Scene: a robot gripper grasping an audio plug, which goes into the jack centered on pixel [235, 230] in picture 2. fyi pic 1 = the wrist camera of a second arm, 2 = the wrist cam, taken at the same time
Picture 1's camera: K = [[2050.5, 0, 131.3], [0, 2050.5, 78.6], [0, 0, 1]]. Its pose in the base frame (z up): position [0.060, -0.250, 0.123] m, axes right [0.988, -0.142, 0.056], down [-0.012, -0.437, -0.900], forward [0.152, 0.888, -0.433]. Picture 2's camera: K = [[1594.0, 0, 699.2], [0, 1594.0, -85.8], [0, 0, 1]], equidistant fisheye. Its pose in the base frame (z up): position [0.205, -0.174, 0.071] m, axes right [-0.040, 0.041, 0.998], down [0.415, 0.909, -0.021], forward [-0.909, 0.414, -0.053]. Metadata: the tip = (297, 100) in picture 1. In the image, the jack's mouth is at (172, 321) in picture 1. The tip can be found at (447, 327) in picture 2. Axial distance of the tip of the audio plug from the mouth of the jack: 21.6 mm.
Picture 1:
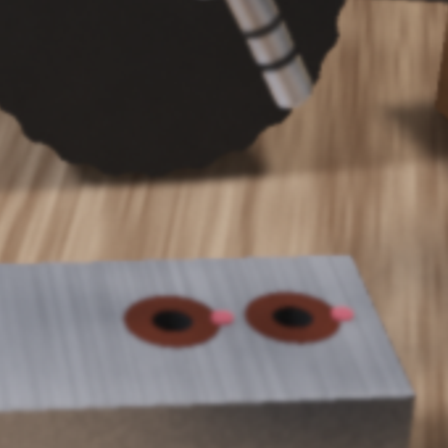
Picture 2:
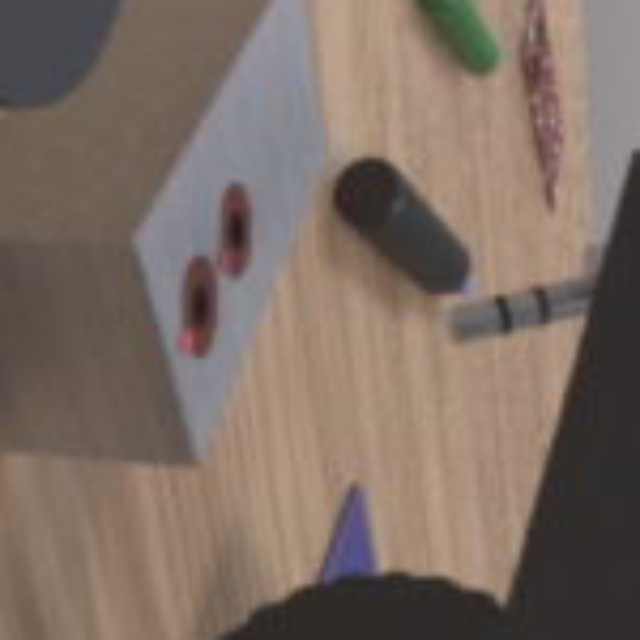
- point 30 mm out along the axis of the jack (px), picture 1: (194, 25)
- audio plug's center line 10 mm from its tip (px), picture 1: (253, 7)
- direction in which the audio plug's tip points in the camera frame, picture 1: [0.42, 0.82, 0.38]
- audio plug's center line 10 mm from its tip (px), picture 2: (558, 301)
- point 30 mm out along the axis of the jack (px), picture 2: (557, 235)
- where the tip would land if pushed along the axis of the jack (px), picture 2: (208, 319)
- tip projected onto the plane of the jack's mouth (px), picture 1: (277, 305)
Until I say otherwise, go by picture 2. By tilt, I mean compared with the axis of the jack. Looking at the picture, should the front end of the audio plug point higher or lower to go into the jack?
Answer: higher
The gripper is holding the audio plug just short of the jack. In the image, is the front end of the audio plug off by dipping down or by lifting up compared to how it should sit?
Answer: down
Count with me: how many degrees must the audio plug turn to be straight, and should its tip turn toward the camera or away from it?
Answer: 25 degrees, away from the camera.
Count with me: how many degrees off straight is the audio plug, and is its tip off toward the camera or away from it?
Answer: 25 degrees, toward the camera.
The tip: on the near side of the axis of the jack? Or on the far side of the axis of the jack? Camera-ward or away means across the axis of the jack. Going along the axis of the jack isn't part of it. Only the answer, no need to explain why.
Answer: near side
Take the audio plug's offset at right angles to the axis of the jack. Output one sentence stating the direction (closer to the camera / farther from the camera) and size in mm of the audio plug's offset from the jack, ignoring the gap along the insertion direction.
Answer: The audio plug is 6.9 mm closer to the camera.
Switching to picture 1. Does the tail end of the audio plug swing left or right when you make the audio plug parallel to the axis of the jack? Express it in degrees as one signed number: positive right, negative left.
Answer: +28
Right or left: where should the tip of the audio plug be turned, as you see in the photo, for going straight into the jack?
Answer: left
